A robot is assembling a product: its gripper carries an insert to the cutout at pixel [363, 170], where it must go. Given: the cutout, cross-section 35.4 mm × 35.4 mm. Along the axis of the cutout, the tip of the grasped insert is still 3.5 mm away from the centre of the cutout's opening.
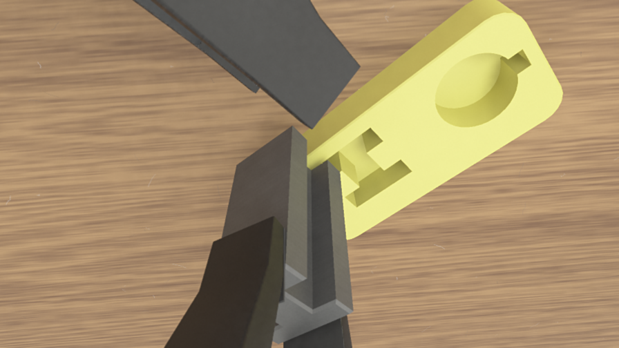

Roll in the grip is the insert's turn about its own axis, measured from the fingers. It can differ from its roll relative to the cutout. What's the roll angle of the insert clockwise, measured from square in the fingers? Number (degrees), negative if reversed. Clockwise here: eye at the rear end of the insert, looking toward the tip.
-12
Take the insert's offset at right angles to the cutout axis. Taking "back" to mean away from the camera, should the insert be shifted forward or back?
back
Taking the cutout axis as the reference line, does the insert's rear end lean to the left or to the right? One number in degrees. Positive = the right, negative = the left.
-3
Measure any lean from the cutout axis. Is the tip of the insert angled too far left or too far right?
Too far right
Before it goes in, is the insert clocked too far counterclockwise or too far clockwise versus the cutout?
clockwise
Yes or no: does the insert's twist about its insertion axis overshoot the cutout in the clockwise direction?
Yes
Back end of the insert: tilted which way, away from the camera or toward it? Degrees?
Away from the camera, 2°
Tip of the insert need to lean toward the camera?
No
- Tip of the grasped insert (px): (288, 167)
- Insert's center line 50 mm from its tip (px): (284, 250)
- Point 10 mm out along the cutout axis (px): (366, 183)
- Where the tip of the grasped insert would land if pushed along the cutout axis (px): (288, 162)
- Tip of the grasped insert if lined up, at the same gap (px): (364, 175)
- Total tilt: 3°
